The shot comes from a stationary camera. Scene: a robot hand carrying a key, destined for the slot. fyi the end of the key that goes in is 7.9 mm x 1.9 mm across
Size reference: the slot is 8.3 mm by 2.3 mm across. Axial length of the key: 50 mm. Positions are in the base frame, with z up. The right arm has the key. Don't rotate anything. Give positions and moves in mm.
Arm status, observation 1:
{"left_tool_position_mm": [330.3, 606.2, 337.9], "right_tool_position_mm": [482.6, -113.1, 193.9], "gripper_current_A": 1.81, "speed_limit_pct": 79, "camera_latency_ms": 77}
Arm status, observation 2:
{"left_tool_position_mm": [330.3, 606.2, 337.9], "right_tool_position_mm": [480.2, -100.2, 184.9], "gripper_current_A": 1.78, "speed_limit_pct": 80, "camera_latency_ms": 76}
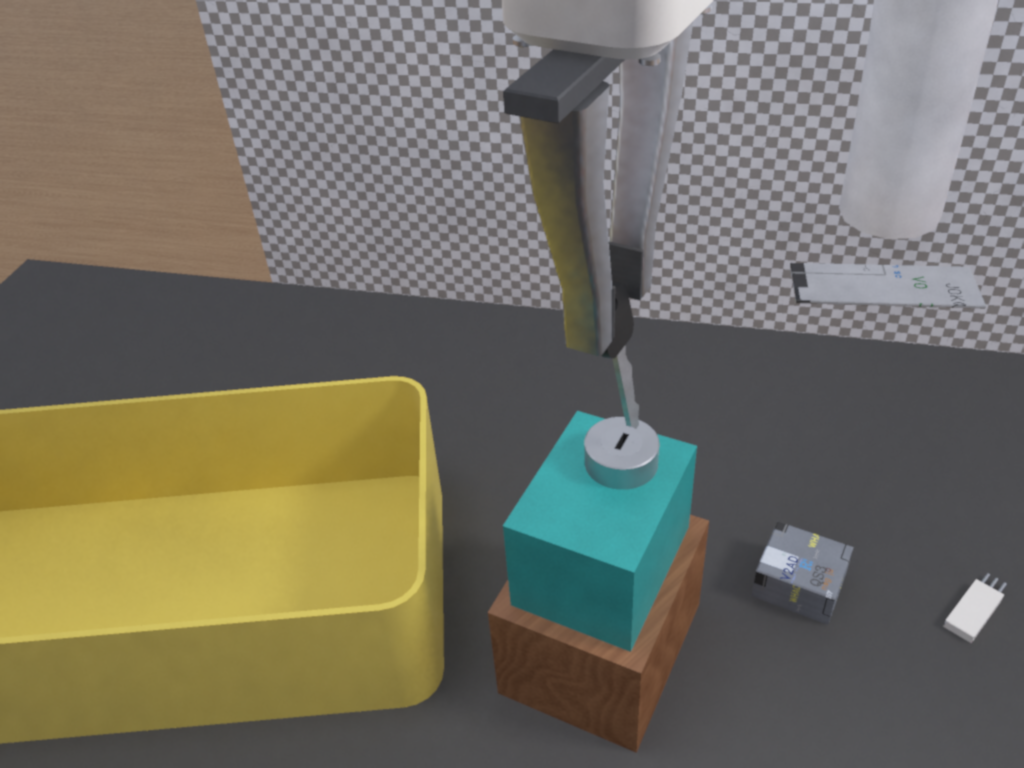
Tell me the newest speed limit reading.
80%
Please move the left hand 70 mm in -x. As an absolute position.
[260.3, 606.2, 337.9]
